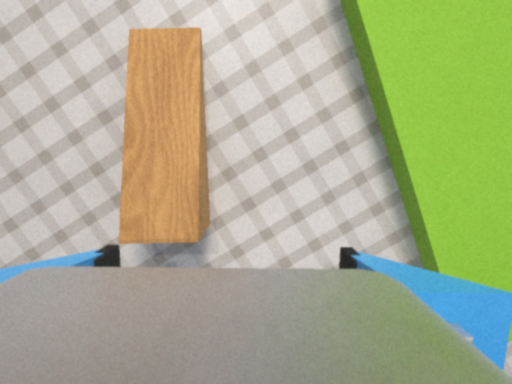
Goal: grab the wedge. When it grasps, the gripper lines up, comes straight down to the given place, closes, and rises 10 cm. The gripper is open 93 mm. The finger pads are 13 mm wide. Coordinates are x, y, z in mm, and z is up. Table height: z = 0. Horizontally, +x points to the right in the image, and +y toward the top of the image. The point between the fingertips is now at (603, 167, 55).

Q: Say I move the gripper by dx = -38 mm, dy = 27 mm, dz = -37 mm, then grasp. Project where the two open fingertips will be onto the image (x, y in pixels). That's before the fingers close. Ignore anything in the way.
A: (81, 188) and (250, 190)

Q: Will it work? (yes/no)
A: yes

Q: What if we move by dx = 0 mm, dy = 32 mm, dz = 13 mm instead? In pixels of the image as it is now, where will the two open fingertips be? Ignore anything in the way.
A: (97, 192) and (353, 195)

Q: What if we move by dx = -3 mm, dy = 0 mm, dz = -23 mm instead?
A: (138, 244) and (319, 245)

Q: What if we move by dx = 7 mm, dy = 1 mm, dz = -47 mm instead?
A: (171, 229) and (325, 230)

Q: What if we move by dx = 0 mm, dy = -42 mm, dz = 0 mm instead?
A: (127, 350) and (334, 351)
